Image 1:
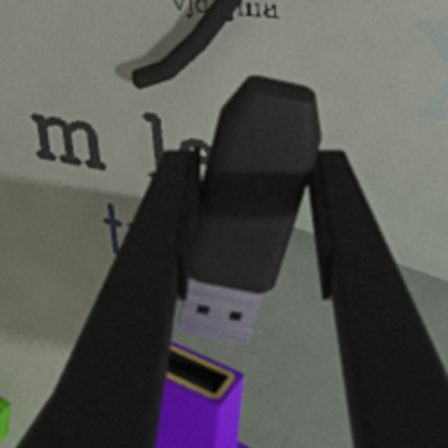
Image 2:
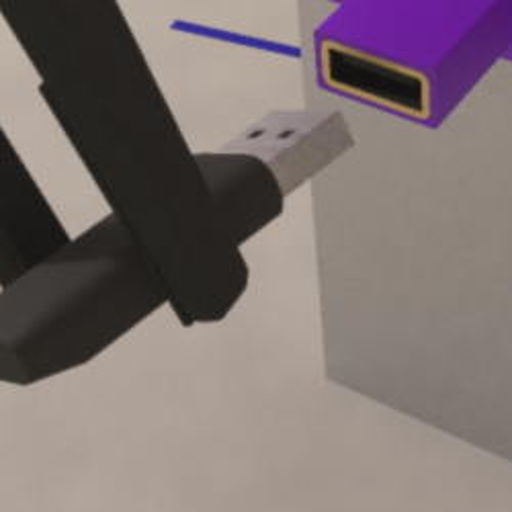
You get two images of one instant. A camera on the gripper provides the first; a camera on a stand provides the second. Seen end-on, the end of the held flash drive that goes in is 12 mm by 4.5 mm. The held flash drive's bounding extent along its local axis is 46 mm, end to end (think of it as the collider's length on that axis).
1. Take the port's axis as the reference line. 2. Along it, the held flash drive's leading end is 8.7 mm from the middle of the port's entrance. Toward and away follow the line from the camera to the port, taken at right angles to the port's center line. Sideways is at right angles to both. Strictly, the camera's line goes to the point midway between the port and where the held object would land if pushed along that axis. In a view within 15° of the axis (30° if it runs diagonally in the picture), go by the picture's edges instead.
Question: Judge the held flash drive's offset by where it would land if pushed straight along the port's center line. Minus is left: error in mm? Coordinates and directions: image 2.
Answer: -1.3 mm

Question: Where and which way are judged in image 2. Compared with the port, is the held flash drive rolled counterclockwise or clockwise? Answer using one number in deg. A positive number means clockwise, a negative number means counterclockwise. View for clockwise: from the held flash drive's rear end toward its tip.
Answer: -28

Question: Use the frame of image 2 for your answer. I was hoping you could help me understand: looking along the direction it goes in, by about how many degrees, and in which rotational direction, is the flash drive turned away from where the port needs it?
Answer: 28° counterclockwise

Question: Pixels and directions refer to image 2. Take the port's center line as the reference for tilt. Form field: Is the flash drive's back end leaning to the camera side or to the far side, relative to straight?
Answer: The back end leans 6° to the far side.

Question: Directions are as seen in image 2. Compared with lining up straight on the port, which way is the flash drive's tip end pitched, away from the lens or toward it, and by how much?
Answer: Toward the lens, 6°

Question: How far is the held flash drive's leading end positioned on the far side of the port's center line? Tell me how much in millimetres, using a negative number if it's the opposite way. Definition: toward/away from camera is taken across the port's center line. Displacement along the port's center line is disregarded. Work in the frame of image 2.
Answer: +2.9

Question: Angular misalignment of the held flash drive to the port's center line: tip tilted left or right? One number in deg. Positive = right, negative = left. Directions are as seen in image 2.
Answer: +8

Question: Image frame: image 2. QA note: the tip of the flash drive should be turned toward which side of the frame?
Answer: Left
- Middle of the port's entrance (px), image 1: (190, 370)
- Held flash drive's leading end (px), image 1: (212, 329)
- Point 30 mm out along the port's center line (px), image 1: (200, 216)
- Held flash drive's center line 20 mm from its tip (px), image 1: (239, 232)
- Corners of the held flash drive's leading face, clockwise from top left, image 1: (177, 312), (248, 325), (248, 346), (175, 332)
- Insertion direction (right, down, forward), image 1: [-0.08, 0.94, 0.34]
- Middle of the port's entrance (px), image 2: (375, 79)
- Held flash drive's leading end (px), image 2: (314, 126)
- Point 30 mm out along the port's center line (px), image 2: (223, 238)
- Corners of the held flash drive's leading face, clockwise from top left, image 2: (273, 108), (340, 108), (356, 144), (289, 142)
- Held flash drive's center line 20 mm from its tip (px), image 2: (185, 221)
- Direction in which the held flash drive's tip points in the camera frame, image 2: [0.70, -0.44, 0.56]
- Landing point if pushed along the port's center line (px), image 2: (355, 83)
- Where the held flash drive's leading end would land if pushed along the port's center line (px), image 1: (209, 371)

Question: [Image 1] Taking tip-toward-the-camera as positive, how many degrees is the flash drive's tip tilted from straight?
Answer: -5 degrees

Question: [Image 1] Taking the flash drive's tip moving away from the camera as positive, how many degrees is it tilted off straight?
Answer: 5°
